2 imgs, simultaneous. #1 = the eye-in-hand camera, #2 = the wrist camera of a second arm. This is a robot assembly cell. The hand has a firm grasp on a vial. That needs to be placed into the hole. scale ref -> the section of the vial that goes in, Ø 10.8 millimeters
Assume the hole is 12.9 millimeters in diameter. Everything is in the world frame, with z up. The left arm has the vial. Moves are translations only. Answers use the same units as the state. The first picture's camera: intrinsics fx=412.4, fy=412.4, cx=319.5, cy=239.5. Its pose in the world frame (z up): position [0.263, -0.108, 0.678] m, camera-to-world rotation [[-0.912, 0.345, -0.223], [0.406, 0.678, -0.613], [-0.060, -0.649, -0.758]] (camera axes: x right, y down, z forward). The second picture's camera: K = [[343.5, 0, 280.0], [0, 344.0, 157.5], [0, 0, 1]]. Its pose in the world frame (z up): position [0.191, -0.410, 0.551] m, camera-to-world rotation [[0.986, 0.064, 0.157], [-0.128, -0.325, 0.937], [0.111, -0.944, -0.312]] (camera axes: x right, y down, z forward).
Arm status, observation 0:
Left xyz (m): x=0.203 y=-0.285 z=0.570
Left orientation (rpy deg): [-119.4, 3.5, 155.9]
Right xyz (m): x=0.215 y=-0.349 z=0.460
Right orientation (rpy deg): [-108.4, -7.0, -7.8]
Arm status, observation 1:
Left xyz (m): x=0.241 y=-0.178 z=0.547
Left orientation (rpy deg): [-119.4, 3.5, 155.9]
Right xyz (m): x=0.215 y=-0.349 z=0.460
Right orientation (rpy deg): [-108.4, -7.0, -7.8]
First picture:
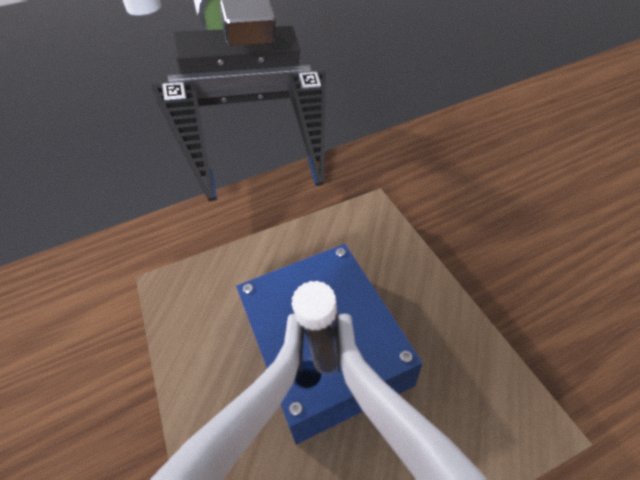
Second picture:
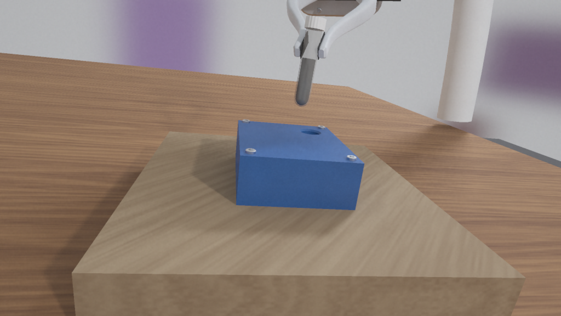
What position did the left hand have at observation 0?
x=0.203 y=-0.285 z=0.570
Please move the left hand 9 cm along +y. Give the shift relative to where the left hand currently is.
x=0.000 y=0.090 z=0.000
